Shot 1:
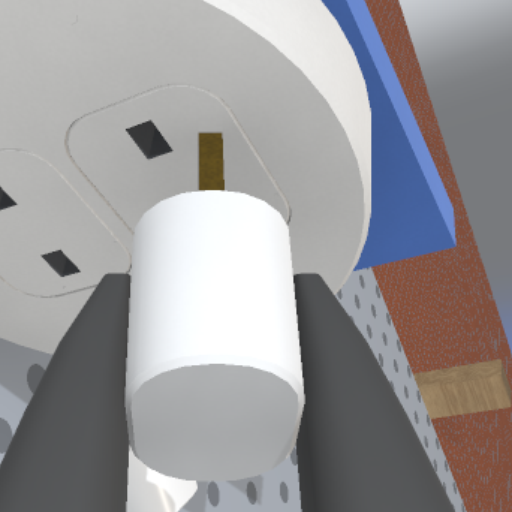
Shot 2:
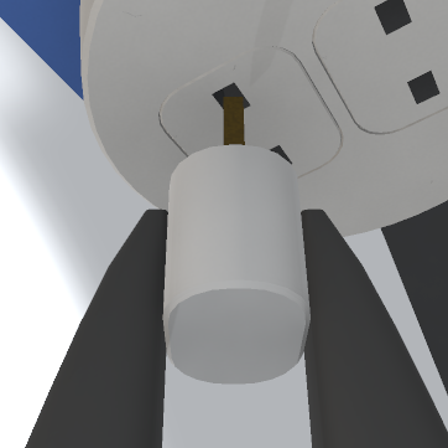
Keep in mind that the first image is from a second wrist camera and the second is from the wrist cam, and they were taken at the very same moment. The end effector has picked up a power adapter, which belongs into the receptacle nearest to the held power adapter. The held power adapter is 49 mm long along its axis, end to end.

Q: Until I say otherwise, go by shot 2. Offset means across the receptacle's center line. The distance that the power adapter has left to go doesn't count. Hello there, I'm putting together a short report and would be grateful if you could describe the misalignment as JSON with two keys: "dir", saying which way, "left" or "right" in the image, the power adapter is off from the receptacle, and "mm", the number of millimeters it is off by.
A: {"dir": "left", "mm": 6}
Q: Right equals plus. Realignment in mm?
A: 6 mm
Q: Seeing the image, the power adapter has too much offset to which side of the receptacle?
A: The left
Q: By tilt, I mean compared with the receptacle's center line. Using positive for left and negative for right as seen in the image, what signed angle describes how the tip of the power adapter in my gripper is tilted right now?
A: -7°
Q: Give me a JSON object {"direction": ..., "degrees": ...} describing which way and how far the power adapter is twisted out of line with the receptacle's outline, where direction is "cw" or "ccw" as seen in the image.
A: {"direction": "cw", "degrees": 30}
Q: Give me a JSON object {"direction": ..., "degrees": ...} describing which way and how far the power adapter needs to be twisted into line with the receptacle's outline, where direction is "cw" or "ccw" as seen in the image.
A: {"direction": "ccw", "degrees": 30}
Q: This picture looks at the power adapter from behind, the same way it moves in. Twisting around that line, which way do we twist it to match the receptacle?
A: Counterclockwise.
